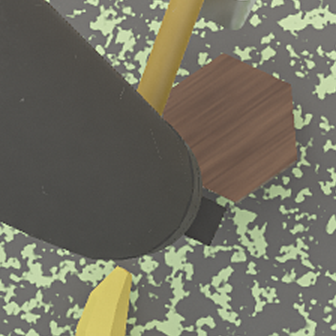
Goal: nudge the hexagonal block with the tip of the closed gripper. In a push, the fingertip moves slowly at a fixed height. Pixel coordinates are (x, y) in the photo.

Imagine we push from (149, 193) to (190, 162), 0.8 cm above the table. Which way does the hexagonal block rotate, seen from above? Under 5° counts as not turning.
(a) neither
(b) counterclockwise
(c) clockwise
a
